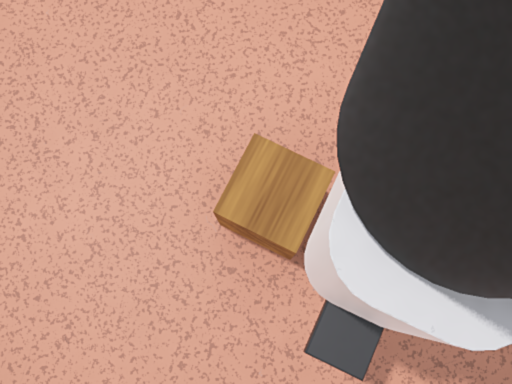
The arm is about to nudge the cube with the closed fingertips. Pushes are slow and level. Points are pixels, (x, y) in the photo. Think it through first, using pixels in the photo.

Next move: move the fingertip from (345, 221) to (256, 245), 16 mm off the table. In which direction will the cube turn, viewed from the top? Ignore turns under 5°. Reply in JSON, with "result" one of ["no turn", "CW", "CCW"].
Center of mass: (273, 200)
Looking along the push, its line passes 19 mm left of the center of mass.
Pushing on the left turns it clockwise.
Answer: {"result": "CW"}
